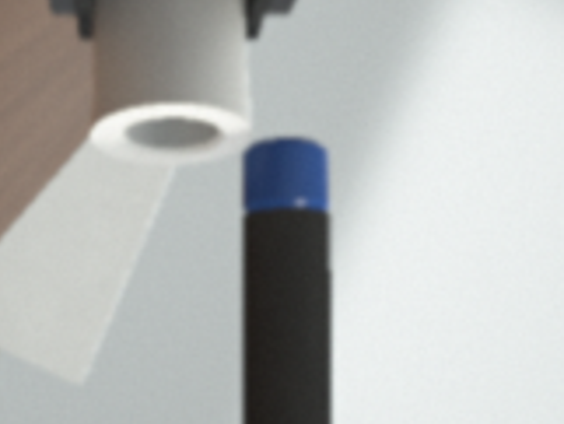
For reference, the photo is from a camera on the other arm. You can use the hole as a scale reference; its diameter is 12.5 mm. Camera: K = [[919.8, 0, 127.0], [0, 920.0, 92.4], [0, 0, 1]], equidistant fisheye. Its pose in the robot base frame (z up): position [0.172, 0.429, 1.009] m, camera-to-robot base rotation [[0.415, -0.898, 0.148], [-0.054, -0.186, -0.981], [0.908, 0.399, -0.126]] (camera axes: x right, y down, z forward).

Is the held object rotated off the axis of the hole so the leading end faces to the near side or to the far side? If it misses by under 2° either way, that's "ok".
Near side
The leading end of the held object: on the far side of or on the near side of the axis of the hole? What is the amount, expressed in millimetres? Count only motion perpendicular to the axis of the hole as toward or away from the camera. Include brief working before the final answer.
Leading end at (284, 146), hole at (171, 137)
Gap along the axis ≈ 0.7 mm
Pushed straight in, it lands at (284, 141)
Its miss has a component of 9.9 px to the far side
Scale that way ≈ 2.8 px/mm
Offset = 9.9 / 2.8 = 3.5 mm
=> Far side, 3.5 mm
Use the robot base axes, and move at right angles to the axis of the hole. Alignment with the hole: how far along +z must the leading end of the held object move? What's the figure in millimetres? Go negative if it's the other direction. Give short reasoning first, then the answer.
Move right ≈ -14.8 mm, along [0.44, 0.06, 0.90]
Move to the far side ≈ -3.6 mm, along [-0.19, -0.97, 0.16]
z: -14.8 × 0.9 + -3.6 × 0.16 = -13.9 mm
=> -13.9
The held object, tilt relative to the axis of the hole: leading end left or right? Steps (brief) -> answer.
Leading end at (284, 146)
30 mm back along its center line: (287, 375)
If it were straight, that would be at (297, 373)
The difference has a component of 8.4 px left
At about 8.01 px/mm, that's 8.4 / 8.01 = 1.0 mm
Its tail end leans asin(1.0 / 30) = 2° that way, so its leading end points right
=> Right
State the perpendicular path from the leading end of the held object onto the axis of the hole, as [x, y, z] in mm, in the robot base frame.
[-5.8, 2.6, -13.8]
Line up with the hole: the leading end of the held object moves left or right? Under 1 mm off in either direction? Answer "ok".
Left
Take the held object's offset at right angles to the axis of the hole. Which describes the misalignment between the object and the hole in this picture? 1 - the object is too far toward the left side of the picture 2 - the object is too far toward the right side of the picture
2
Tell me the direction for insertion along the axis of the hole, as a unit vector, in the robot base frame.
[0.88, -0.24, -0.42]
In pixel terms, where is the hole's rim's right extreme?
(219, 135)
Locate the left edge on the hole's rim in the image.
(123, 139)
